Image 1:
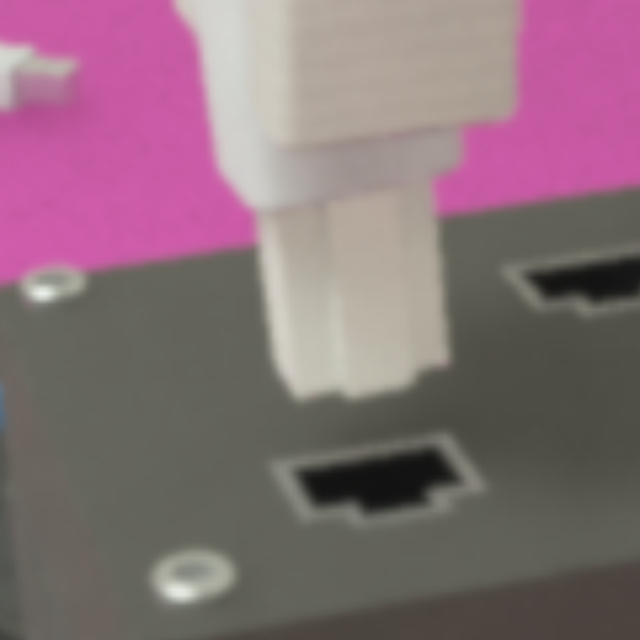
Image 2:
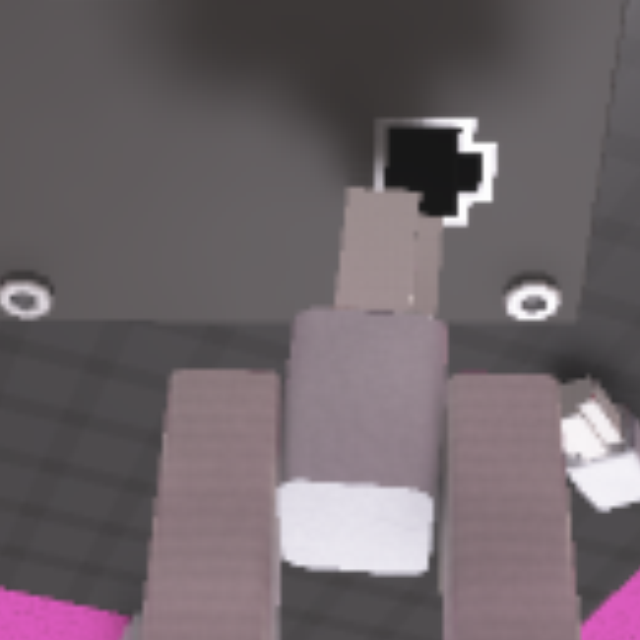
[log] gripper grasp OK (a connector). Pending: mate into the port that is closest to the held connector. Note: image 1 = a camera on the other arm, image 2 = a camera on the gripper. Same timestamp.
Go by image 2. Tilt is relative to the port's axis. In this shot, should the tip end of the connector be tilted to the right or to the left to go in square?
It should be tilted to the left.
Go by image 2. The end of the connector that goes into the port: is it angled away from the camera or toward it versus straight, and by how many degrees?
Toward the camera, 4.5°
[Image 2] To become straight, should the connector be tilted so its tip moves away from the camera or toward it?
It should be tilted so its tip moves away from the camera.
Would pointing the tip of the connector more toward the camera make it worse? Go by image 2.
Yes
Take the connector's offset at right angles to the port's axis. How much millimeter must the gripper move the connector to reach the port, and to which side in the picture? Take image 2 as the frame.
4 mm to the right
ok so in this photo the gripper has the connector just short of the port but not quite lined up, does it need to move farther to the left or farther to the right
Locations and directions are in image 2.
farther to the right
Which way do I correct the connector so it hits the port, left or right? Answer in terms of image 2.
right
